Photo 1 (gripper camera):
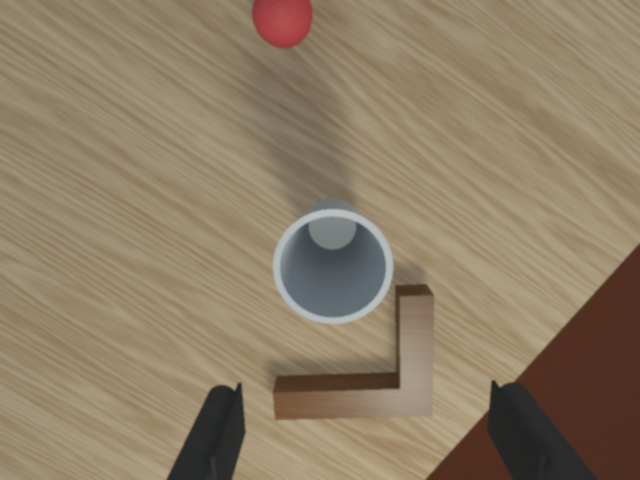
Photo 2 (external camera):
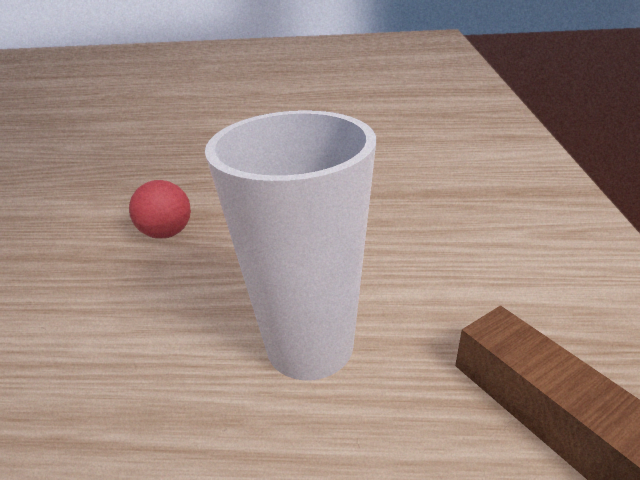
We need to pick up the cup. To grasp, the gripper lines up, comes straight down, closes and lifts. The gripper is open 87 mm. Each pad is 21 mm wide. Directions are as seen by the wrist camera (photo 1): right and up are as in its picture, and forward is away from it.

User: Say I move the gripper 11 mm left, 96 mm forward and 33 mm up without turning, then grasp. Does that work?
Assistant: Yes
